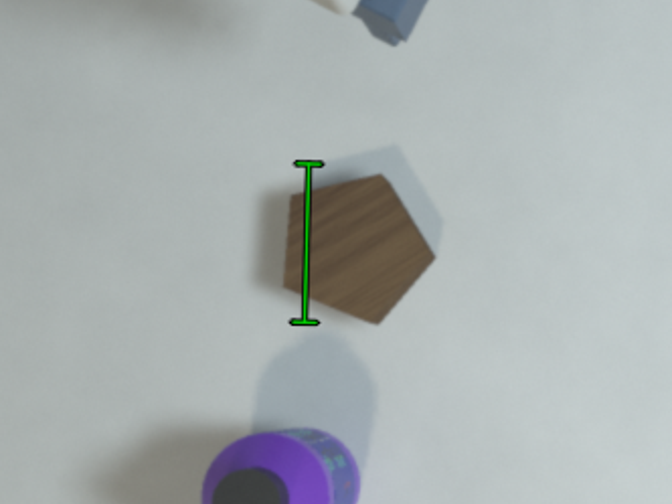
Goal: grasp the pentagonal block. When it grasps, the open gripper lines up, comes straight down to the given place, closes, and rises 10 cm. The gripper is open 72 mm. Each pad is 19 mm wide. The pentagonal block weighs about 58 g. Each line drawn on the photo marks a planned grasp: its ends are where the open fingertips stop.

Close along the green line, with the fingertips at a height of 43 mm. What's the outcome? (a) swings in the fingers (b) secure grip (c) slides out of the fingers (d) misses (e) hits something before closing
d
